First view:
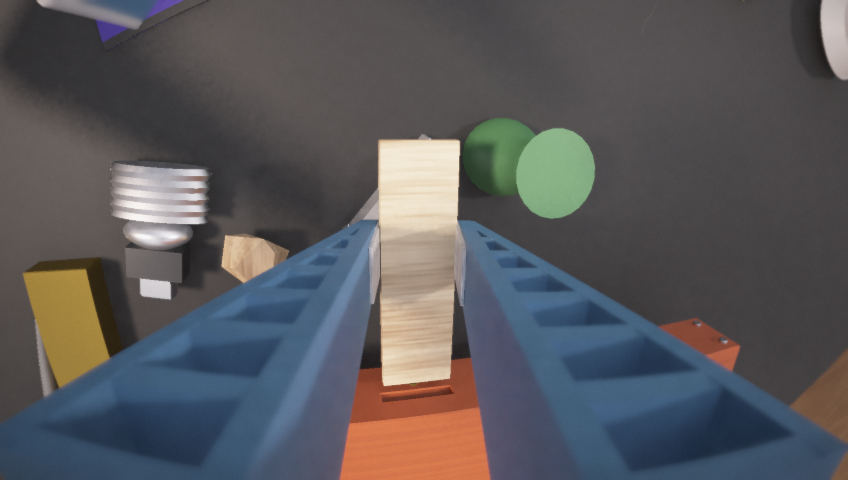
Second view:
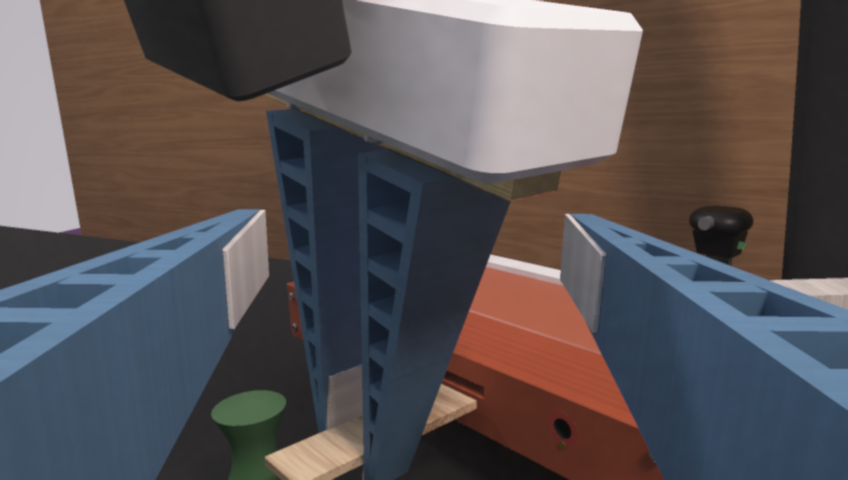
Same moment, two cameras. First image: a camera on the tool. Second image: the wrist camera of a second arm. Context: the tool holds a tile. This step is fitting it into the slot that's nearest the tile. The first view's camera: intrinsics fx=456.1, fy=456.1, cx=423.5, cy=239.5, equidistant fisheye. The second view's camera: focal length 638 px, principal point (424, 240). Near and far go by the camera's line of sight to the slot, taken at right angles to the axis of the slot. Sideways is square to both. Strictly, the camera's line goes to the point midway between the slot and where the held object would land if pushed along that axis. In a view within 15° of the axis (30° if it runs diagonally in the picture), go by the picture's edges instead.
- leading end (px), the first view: (416, 380)
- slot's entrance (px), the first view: (417, 393)
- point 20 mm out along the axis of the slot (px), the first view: (417, 333)
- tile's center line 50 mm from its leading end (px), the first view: (418, 213)
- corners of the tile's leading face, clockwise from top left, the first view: (382, 380), (447, 373), (449, 378), (383, 386)
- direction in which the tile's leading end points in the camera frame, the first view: [-0.02, 0.96, 0.29]
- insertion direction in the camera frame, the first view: [-0.02, 0.96, 0.29]
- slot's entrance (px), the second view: (462, 383)
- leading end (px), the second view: (456, 394)
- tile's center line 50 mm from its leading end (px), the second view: (336, 450)
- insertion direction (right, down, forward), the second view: [0.76, -0.19, 0.62]
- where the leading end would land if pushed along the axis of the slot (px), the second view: (461, 392)
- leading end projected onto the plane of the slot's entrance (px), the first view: (416, 386)
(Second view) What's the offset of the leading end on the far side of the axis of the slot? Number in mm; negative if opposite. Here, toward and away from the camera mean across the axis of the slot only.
+2.6
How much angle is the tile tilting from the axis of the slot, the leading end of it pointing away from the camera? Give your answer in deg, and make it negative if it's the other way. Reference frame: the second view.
0.0
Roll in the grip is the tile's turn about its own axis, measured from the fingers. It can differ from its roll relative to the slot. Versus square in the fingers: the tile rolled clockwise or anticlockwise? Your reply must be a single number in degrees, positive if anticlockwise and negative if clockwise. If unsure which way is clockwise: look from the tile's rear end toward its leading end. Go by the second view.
+12.6
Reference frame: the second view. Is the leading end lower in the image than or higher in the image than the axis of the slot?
lower
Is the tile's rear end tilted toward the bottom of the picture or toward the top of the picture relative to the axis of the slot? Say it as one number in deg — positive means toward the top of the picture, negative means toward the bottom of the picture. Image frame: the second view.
0.0
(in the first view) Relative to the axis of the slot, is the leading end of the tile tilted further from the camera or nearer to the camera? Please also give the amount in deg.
0.0°
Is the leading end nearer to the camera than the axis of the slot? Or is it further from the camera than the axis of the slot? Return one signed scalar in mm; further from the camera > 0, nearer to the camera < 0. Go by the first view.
+3.8
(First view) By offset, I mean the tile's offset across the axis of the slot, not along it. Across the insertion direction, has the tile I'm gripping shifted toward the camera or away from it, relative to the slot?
It has shifted away from the camera.
